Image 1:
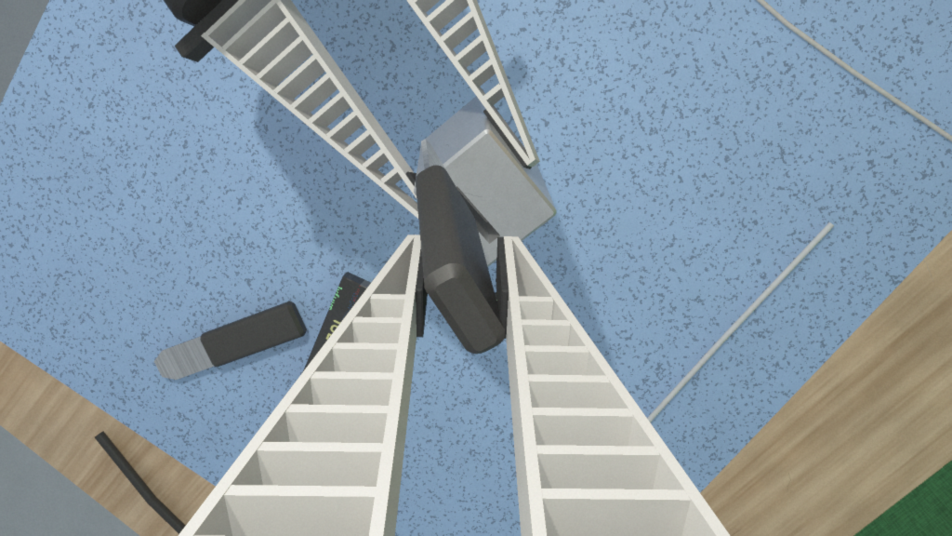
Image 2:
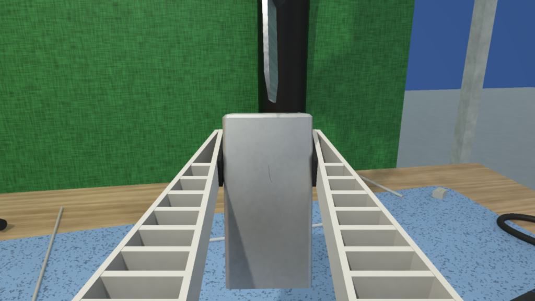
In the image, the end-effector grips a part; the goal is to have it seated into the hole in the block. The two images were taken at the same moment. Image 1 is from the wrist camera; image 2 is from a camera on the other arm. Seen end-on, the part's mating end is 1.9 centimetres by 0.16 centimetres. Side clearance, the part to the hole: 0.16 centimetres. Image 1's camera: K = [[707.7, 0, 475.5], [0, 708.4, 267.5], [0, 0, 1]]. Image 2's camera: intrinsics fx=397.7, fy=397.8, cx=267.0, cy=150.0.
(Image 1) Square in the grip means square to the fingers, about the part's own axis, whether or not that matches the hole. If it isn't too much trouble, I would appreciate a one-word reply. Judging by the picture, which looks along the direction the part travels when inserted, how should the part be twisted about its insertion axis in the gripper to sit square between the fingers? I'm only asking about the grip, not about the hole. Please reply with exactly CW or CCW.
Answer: CW
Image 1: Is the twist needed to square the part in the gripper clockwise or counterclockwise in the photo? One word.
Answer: clockwise
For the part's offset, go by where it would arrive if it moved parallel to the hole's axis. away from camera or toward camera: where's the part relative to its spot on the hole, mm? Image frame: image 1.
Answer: toward camera, 20.4 mm
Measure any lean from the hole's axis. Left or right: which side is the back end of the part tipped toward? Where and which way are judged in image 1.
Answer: Right
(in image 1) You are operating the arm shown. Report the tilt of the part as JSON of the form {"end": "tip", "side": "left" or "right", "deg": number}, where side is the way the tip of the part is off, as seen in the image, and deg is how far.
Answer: {"end": "tip", "side": "left", "deg": 4.2}
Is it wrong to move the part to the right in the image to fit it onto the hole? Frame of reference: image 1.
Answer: No
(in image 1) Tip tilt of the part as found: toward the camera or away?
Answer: As found, the tip is tilted 3.6° toward the camera.
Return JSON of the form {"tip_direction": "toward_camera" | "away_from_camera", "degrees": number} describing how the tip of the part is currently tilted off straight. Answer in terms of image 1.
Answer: {"tip_direction": "toward_camera", "degrees": 3.6}
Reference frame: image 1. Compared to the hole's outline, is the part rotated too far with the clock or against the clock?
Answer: with
